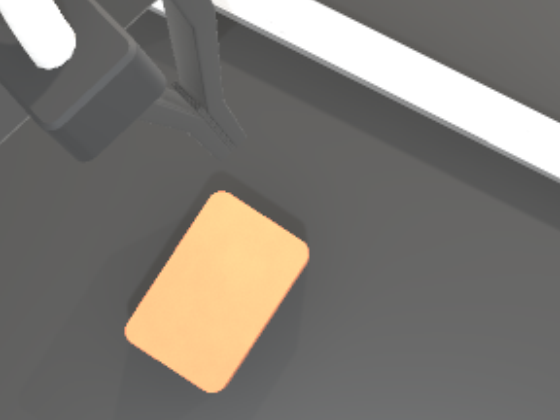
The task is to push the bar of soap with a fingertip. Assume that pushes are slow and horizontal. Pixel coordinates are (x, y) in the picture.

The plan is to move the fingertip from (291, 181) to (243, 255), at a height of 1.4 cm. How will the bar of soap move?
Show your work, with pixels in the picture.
In the picture, it goes mostly down.
The center of mass is at (218, 292).
The push's line passes through the center of mass.
Pushing down, through the center of mass, slides it with almost no turn.
Answer: It slides along with almost no turn.
